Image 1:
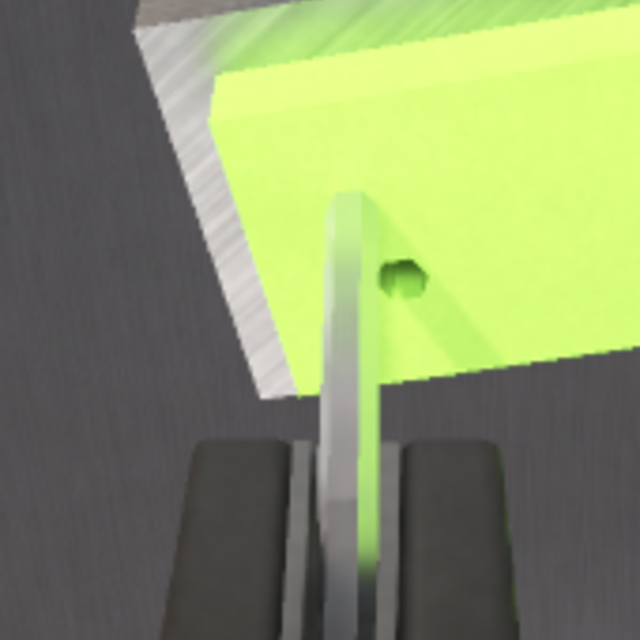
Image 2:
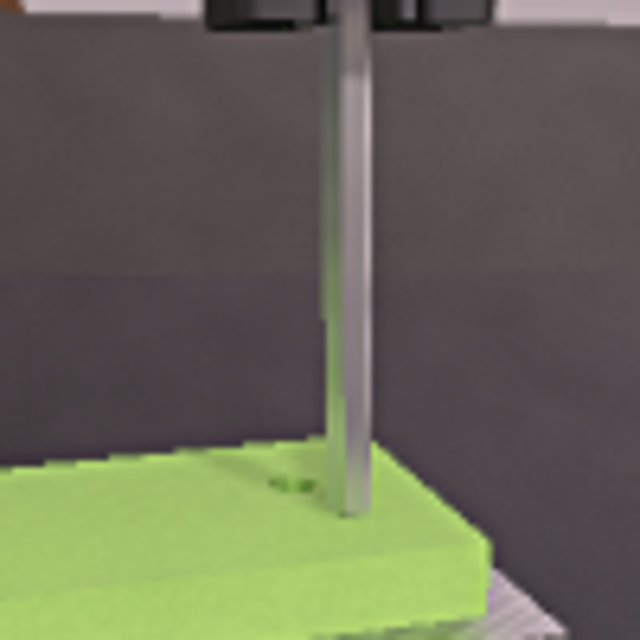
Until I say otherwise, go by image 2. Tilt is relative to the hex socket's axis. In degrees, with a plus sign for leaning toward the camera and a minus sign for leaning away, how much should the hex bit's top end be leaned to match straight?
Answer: -2°
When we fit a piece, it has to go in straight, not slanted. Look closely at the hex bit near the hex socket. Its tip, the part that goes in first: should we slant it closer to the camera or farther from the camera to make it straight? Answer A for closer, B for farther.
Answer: A
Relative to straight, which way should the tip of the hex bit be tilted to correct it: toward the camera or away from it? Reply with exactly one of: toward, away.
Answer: toward
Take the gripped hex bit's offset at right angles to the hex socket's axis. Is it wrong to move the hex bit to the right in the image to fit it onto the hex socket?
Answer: Yes
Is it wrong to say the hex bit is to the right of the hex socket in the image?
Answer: No
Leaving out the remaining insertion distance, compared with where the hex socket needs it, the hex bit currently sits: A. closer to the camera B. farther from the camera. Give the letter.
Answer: A
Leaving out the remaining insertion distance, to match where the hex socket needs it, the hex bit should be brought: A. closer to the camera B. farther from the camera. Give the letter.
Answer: B
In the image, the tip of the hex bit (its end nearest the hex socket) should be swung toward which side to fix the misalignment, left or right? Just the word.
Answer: left
